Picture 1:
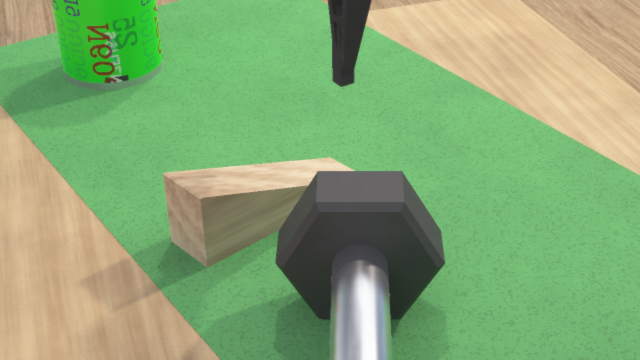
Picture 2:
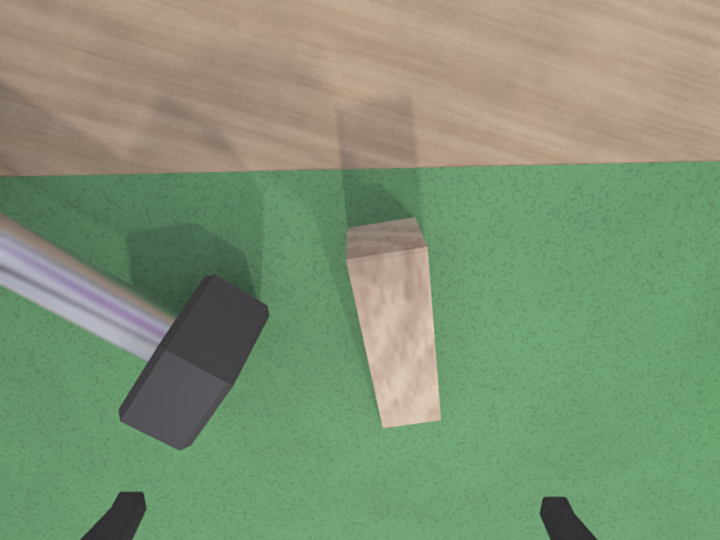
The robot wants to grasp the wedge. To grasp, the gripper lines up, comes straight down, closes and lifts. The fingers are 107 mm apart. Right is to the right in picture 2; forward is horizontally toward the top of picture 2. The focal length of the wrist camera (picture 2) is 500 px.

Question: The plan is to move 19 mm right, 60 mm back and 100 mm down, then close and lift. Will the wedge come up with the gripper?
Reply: No.

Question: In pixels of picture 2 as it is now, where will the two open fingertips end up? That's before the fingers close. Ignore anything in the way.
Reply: (281, 431) and (494, 434)

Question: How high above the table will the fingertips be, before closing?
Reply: 11 mm

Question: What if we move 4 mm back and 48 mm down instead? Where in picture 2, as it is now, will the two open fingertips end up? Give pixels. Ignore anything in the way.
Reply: (199, 403) and (493, 407)

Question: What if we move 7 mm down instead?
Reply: (156, 479) and (531, 484)

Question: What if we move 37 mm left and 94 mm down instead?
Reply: (144, 331) and (385, 335)

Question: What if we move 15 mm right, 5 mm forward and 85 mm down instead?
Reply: (257, 330) and (508, 335)

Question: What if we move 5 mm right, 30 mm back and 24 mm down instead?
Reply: (204, 511) and (519, 515)

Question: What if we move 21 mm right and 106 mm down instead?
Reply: (278, 317) and (506, 322)
